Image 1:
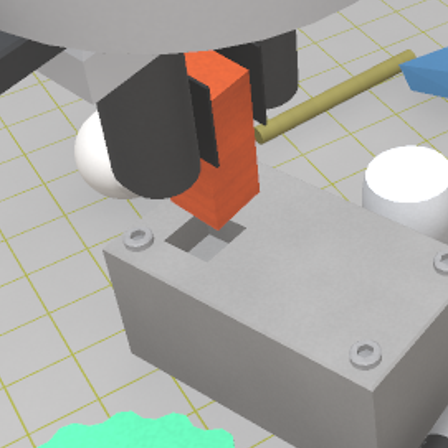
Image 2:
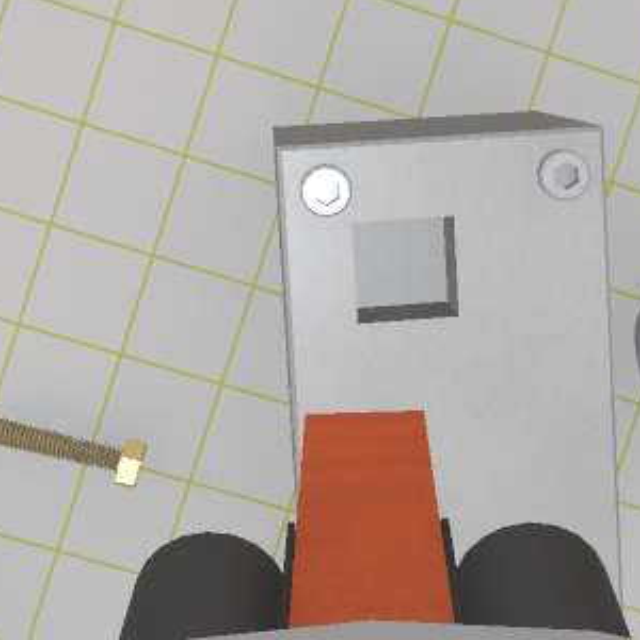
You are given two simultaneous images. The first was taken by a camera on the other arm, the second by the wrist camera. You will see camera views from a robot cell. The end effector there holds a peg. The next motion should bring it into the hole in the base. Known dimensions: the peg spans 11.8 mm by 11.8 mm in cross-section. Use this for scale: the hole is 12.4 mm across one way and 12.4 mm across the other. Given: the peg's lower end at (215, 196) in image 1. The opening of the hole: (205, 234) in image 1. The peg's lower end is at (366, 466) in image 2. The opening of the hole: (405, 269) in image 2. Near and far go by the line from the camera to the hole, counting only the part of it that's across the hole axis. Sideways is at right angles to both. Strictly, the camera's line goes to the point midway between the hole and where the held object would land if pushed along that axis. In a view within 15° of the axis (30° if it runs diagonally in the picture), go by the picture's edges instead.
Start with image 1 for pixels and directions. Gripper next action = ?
Swing the peg's back end 9.7° further from the camera, pivoting on its tip. Shift the peg 3.4 mm to the left and 16.3 mm further from the camera. Then guide it straight in.
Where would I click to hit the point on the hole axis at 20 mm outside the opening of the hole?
(191, 162)
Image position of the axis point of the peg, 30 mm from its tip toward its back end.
(200, 85)
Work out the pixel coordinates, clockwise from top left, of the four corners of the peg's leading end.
(170, 201), (213, 163), (259, 191), (218, 230)
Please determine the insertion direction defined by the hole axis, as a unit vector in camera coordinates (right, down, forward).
[0.01, 0.80, 0.60]
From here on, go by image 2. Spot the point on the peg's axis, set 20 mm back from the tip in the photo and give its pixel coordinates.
(370, 590)
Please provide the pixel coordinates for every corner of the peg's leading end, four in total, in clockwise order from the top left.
(304, 413), (423, 410), (426, 517), (309, 520)
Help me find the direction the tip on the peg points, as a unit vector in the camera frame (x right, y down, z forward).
[0.01, -0.21, 0.98]
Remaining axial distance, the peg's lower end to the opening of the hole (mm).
23.8 mm
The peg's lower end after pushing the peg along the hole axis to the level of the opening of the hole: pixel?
(346, 393)
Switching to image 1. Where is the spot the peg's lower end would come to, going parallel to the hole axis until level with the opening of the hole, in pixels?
(232, 283)
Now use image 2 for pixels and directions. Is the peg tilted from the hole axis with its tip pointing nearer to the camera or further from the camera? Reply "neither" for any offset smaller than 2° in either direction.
nearer
